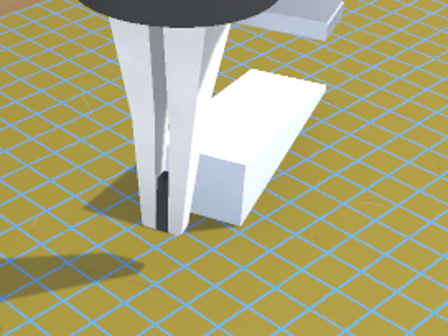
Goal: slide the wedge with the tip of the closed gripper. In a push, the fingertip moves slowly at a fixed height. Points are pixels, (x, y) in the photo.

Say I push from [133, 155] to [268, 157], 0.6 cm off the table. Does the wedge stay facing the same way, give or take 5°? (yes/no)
no
